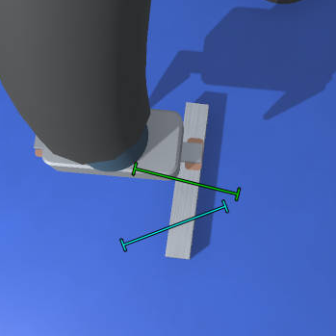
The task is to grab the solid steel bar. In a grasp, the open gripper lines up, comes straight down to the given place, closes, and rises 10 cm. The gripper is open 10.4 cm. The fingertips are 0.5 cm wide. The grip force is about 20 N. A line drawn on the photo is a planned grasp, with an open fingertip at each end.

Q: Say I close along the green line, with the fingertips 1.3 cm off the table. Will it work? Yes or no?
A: Yes
